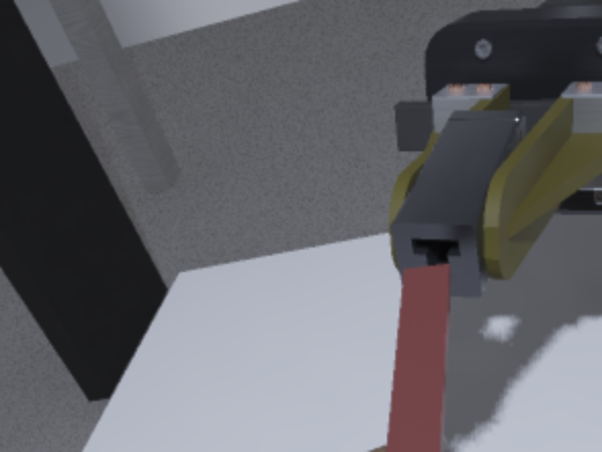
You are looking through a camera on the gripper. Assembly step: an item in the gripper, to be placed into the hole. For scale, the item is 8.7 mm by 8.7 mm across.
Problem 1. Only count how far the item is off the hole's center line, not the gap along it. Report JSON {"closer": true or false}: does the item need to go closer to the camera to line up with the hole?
{"closer": false}
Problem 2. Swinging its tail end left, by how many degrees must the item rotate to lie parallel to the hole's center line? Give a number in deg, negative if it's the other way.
14
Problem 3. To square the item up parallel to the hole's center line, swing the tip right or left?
right
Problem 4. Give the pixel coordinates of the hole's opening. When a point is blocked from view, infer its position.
(436, 261)
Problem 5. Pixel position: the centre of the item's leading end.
(430, 284)
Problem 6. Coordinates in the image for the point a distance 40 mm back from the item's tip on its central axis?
(419, 448)
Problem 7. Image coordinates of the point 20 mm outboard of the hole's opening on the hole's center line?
(407, 324)
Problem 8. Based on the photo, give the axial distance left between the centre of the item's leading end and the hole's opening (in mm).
9.8 mm
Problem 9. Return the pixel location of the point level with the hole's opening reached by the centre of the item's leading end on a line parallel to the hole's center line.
(444, 254)
